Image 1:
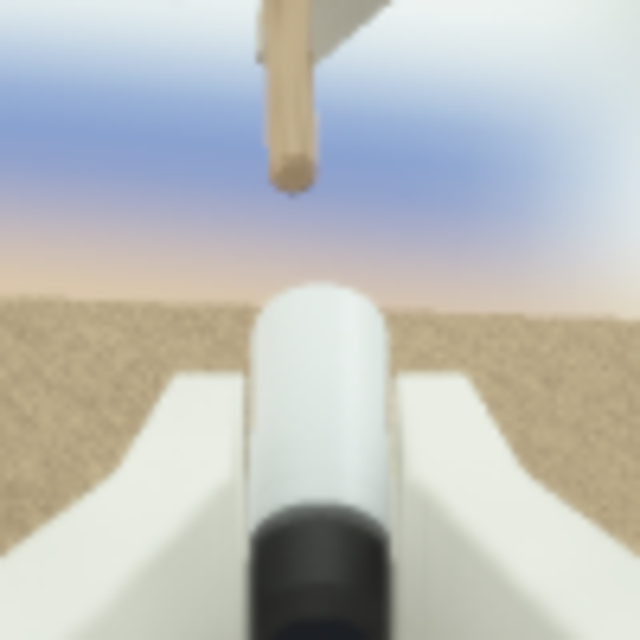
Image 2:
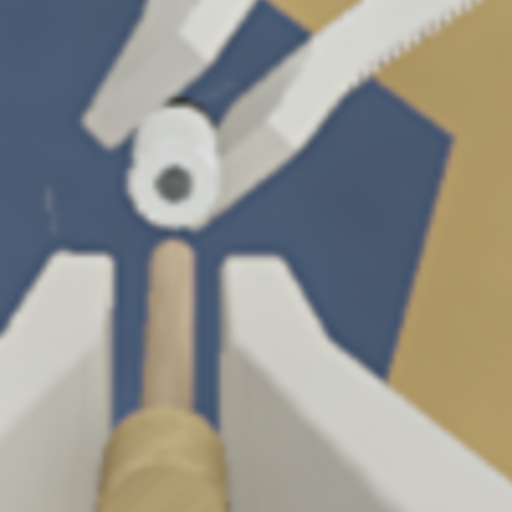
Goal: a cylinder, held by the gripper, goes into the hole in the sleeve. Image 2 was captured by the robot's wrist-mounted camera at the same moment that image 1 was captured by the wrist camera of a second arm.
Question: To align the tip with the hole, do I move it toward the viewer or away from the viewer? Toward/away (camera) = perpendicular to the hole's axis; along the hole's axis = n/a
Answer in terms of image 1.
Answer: Toward
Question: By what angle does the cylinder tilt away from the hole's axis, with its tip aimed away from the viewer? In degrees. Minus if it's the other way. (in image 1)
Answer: -2
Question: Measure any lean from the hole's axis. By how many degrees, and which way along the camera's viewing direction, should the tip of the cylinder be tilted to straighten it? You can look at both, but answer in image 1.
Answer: 2° away from the camera
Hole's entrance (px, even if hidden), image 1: (319, 330)
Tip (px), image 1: (293, 177)
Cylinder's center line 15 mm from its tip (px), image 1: (289, 71)
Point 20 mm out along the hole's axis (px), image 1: (319, 159)
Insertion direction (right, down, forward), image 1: [0.00, 0.70, -0.72]
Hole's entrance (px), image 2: (174, 184)
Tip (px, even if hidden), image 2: (172, 259)
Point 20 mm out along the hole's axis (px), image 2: (173, 227)
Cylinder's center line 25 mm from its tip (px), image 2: (169, 346)
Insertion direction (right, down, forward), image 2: [-0.01, -0.25, 0.97]
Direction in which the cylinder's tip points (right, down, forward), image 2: [0.00, -0.30, 0.95]
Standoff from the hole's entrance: 20.5 mm
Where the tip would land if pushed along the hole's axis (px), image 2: (173, 212)
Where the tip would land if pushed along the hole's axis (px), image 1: (291, 353)
